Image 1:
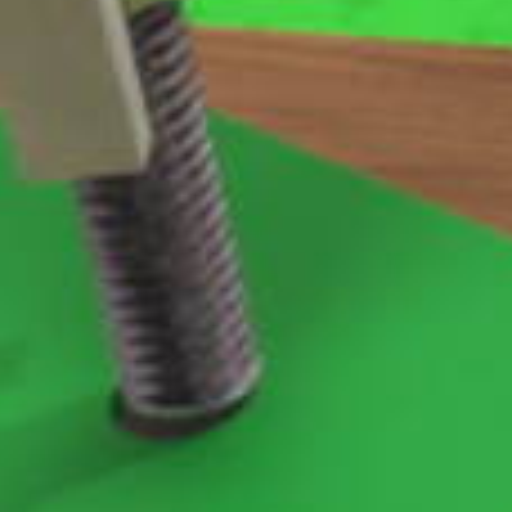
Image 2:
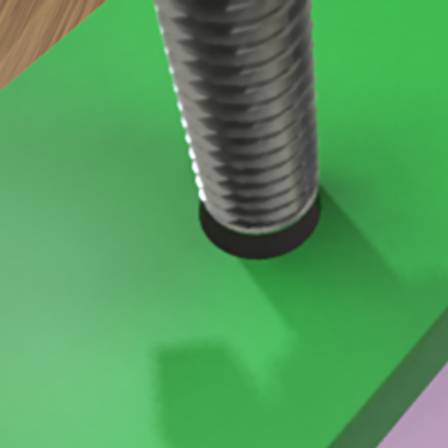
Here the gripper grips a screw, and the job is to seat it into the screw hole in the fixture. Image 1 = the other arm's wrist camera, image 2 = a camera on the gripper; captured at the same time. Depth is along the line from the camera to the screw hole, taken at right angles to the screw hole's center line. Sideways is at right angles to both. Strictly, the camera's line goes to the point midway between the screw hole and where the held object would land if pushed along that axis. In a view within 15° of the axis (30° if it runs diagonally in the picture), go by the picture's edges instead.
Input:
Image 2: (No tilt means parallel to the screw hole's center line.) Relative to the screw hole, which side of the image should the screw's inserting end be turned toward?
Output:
Left
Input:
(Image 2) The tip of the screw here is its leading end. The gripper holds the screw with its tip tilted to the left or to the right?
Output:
The tip is tilted to the right.
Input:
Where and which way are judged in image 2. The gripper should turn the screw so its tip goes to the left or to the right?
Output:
So the tip goes to the left.
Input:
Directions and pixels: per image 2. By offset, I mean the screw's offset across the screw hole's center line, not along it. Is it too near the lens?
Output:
No
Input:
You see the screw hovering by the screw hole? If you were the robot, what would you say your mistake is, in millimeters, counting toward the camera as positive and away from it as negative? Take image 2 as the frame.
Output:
-1.6 mm
